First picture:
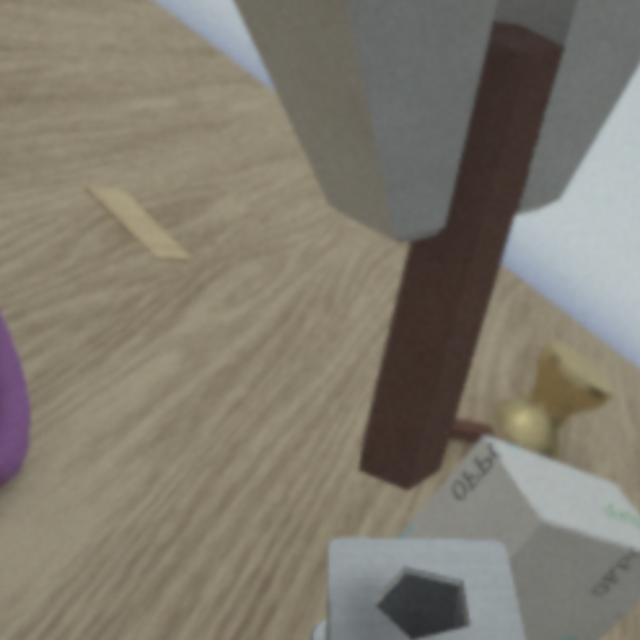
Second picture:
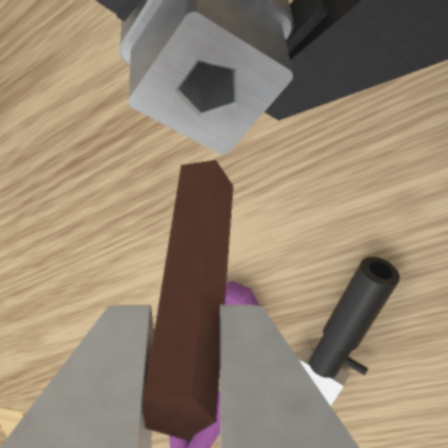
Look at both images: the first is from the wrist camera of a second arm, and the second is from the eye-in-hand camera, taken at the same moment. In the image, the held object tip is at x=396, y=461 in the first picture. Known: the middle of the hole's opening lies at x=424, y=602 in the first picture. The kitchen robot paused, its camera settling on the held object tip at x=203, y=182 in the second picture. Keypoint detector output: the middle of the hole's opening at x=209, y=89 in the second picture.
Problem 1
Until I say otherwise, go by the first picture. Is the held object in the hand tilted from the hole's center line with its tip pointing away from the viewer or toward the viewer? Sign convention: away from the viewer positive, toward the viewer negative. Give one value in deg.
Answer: -0.9
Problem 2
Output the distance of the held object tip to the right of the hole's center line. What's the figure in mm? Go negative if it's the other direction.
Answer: -3.5
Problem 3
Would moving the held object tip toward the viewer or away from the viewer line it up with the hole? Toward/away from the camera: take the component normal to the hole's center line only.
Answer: toward
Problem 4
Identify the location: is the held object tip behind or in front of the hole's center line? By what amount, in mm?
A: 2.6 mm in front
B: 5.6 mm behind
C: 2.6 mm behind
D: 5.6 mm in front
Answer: B
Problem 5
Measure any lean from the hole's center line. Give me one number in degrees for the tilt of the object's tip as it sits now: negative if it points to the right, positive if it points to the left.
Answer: +7.9°
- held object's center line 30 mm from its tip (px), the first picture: x=486, y=120
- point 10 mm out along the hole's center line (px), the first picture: x=434, y=511
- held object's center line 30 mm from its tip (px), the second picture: x=181, y=368
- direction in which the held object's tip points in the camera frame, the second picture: [0.06, -0.73, 0.68]
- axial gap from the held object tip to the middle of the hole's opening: 10.2 mm
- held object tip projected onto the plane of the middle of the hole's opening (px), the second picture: x=200, y=131
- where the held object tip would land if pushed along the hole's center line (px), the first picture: x=388, y=551
